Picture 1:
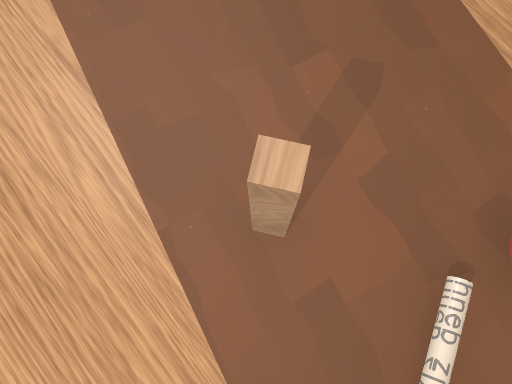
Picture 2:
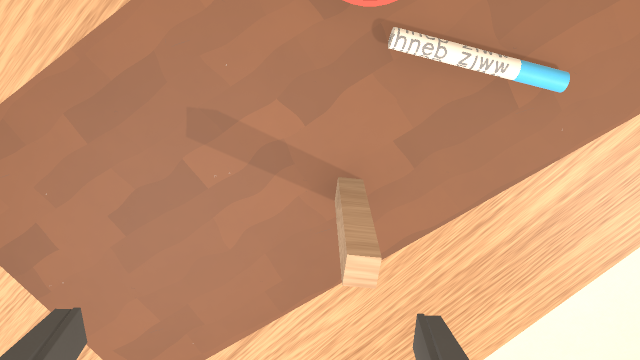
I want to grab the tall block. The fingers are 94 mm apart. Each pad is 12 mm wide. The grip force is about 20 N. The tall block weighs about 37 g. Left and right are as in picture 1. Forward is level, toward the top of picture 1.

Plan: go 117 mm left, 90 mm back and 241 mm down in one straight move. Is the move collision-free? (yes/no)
no
